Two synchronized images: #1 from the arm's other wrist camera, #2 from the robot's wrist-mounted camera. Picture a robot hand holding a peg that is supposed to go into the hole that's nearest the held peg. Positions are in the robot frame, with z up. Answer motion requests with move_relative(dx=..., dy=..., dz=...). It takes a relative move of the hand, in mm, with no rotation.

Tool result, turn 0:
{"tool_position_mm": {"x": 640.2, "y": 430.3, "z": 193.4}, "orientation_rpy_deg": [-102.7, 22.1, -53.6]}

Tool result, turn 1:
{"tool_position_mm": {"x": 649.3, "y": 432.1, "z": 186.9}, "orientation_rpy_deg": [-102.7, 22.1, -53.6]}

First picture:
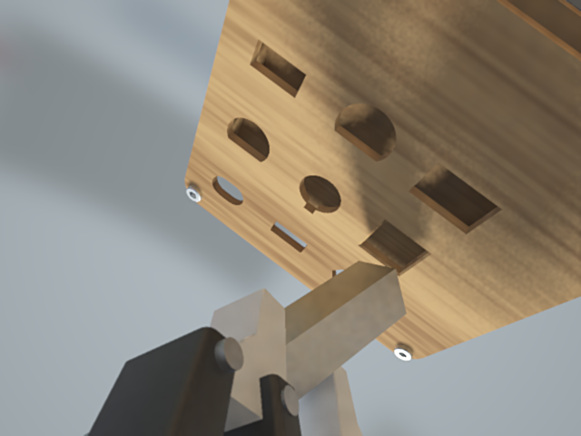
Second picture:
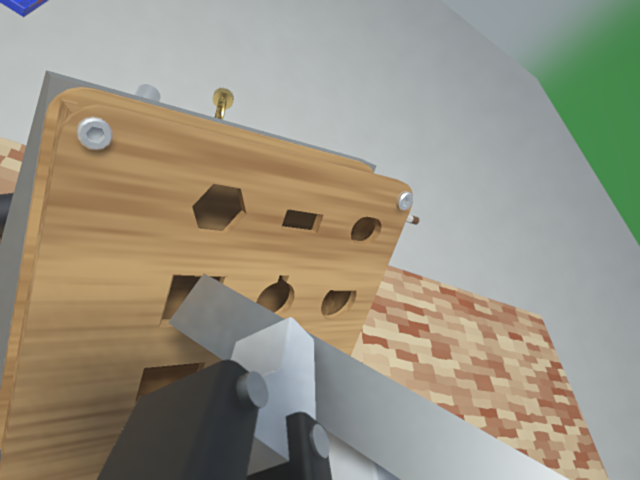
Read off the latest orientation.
[-102.7, 22.1, -53.6]
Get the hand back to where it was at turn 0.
move_relative(dx=-9.1, dy=-1.8, dz=6.5)
